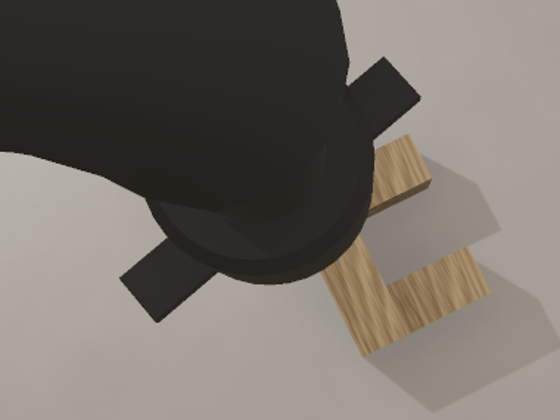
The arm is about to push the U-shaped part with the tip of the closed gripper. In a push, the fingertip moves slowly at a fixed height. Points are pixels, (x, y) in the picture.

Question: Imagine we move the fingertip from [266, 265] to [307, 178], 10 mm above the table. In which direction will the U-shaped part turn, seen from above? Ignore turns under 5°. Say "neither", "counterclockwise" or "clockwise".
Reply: clockwise
